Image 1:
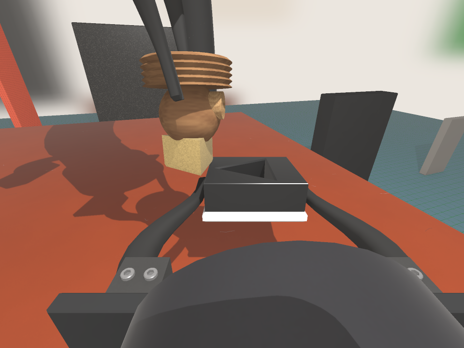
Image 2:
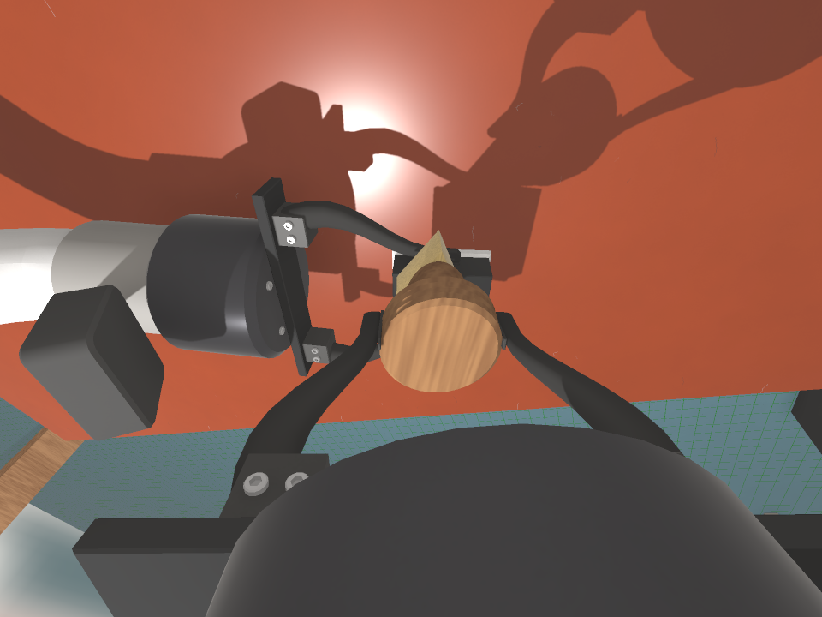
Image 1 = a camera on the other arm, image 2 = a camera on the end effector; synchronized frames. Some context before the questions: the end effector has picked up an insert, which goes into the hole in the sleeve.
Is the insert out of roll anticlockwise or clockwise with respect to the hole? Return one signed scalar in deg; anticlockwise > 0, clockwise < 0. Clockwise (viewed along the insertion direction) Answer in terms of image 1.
-7
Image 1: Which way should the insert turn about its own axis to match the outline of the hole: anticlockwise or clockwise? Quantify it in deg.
7° anticlockwise
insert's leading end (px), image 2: [432, 262]
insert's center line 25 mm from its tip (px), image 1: [190, 127]
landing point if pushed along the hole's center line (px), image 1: [193, 170]
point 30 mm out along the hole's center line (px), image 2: [440, 356]
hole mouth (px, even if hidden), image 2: [439, 318]
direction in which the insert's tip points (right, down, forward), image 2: [-0.01, -0.64, 0.77]
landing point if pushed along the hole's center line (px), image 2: [432, 259]
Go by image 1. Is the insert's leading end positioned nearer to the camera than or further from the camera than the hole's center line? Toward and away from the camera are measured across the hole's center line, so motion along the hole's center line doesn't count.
nearer
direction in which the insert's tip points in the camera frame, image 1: [0.00, 0.95, 0.32]
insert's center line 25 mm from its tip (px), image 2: [434, 293]
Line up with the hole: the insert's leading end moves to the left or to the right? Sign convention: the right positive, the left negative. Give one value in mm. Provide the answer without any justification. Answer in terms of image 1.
39
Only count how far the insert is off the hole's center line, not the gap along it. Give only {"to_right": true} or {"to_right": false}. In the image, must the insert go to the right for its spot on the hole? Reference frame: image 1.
{"to_right": true}
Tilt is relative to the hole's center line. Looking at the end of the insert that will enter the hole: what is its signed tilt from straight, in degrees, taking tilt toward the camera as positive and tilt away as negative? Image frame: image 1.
3°
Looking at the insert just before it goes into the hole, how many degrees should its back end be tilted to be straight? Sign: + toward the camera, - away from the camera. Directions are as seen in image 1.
+3°
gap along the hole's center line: 2 mm
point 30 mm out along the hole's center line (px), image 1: [253, 122]
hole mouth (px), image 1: [252, 167]
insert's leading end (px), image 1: [193, 167]
